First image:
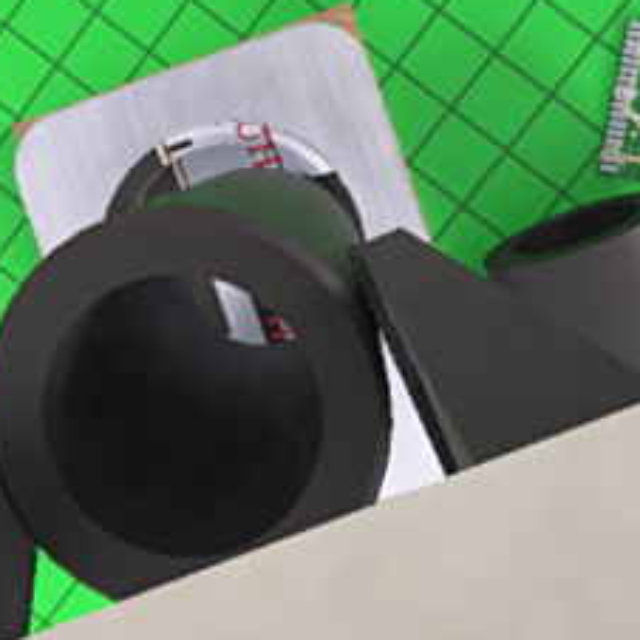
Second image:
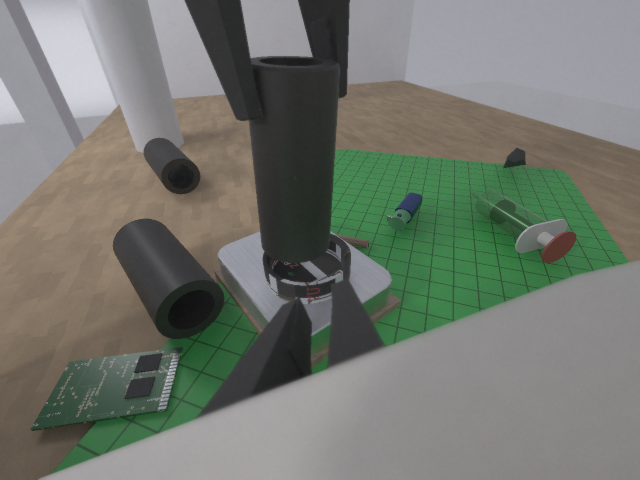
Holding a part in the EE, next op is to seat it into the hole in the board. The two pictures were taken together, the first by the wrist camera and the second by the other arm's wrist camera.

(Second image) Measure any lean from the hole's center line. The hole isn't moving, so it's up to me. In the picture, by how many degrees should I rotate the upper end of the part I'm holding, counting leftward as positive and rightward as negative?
3°
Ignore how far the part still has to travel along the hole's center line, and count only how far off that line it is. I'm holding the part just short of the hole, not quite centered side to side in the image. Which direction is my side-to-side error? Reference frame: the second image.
Leftward.
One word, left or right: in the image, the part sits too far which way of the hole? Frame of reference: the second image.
left
